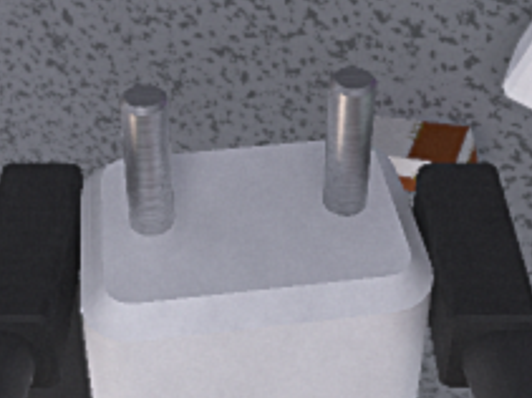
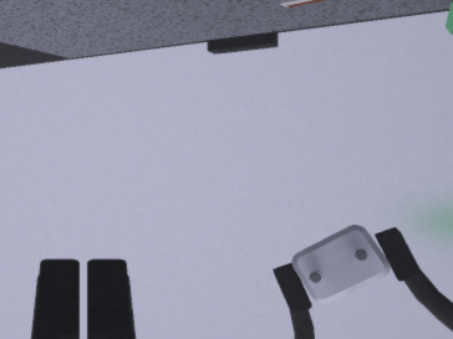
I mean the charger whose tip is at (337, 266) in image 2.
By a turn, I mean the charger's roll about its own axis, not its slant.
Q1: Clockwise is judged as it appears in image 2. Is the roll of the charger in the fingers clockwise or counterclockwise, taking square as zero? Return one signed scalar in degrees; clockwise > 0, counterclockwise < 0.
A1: -8

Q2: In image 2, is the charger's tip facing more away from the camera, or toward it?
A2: toward

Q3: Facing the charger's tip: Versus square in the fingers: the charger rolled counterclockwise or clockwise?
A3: counterclockwise
